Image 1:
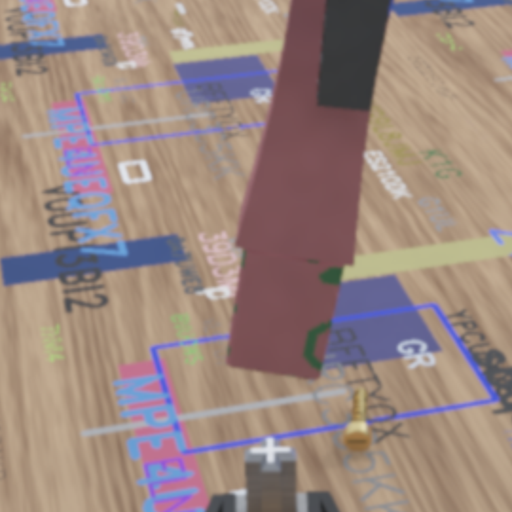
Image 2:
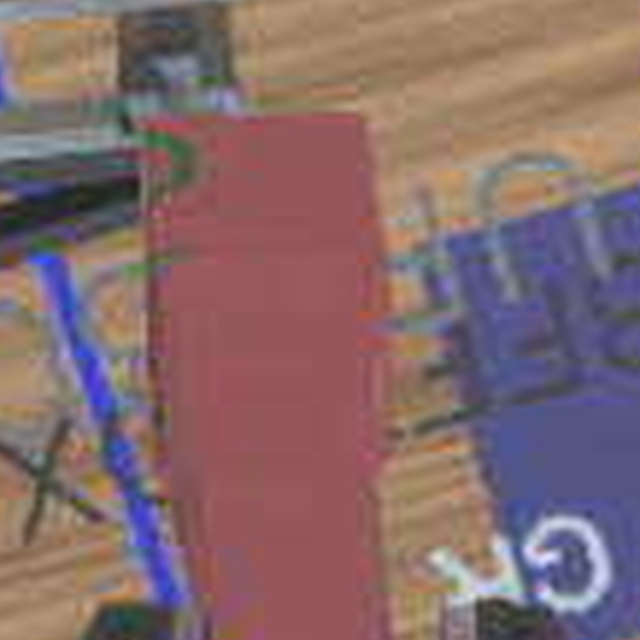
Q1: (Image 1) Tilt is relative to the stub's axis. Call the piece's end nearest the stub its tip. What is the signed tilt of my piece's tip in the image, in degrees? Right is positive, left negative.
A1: -10°

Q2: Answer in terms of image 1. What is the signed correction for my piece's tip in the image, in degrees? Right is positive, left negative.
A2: 10°

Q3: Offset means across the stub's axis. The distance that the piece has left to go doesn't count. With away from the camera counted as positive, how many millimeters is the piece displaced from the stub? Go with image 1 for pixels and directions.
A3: 3 mm

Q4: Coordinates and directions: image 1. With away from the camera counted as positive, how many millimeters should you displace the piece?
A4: -3 mm

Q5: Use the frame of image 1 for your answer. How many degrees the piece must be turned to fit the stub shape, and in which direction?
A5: 4° counterclockwise

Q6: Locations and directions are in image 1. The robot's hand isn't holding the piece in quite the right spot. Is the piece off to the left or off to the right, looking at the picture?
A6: It's off to the right.

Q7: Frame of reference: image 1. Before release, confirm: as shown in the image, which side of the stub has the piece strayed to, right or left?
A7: Right

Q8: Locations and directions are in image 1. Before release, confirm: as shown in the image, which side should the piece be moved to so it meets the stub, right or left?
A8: Left
